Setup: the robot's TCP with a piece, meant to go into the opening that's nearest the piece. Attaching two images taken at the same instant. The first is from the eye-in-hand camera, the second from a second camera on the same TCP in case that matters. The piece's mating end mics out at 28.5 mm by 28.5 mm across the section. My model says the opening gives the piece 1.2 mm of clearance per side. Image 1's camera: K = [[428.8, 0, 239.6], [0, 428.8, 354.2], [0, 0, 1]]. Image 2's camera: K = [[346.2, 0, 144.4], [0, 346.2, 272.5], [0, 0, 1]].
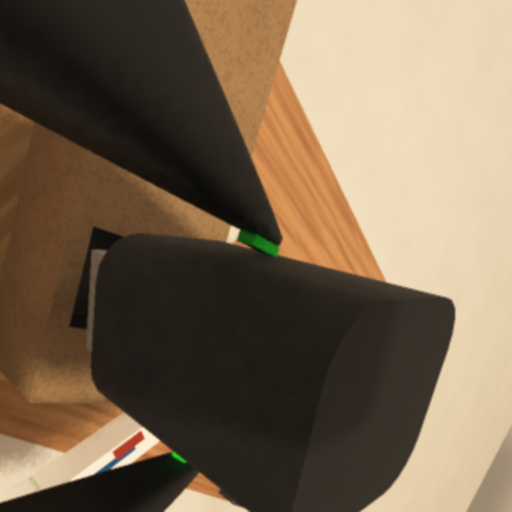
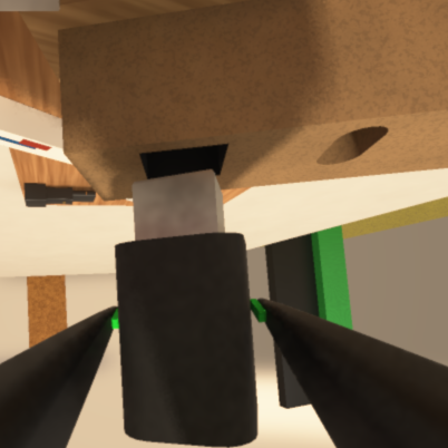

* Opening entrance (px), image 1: (125, 287)
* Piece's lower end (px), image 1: (130, 298)
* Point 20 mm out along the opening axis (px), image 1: (160, 303)
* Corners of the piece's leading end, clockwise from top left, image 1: (91, 251), (171, 256), (162, 336), (86, 344)
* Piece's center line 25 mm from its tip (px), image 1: (180, 322)
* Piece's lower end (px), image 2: (180, 186)
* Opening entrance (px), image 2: (183, 165)
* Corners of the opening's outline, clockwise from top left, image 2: (138, 153), (229, 143), (220, 175), (148, 182)
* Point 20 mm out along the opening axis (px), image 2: (187, 216)
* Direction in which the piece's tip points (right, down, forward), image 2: [-0.06, -1.00, 0.05]
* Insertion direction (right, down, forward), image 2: [-0.06, -0.99, 0.08]
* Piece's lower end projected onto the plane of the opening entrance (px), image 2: (178, 162)
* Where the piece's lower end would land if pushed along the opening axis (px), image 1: (115, 291)

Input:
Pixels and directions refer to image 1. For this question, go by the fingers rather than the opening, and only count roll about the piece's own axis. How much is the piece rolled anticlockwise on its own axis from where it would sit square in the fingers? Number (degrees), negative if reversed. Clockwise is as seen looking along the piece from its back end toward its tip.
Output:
+11

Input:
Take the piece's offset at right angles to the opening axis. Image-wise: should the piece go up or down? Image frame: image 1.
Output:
Up

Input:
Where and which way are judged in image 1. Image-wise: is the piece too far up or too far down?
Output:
Too far down

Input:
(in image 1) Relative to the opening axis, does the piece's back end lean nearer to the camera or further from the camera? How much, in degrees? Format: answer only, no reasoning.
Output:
1° further

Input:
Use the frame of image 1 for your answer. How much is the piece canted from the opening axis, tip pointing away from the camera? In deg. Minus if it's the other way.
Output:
-1

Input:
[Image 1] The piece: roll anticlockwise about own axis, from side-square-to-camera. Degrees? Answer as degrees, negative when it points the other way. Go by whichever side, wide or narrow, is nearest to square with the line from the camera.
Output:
+23

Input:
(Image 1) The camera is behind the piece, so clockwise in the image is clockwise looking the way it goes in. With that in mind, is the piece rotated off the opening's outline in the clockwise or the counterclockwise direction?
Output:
It's rotated off in the counterclockwise direction.

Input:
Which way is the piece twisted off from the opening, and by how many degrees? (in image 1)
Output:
Counterclockwise, 11°

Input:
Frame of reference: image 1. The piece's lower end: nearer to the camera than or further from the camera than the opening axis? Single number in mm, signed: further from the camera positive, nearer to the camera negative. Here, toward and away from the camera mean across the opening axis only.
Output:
-2.6

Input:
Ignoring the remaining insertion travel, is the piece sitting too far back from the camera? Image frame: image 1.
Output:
No.

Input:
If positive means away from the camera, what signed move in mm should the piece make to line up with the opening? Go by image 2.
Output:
+3.1 mm

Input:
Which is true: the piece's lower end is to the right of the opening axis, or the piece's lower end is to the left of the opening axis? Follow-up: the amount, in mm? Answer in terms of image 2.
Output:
1.9 mm left

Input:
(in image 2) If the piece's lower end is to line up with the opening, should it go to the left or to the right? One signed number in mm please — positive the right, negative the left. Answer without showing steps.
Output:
+1.9
